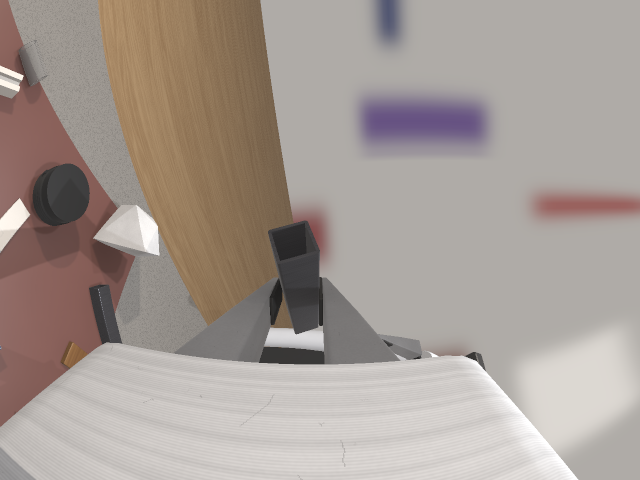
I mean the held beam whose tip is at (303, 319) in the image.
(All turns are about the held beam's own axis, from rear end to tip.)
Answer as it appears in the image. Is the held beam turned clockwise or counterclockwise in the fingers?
Counterclockwise
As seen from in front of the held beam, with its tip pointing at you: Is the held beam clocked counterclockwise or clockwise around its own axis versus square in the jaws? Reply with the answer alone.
Clockwise
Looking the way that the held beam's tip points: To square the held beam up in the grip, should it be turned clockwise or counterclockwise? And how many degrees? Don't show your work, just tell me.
Clockwise, 19 deg
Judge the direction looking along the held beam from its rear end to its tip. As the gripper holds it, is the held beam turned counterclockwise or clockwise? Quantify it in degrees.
Counterclockwise, 19 deg
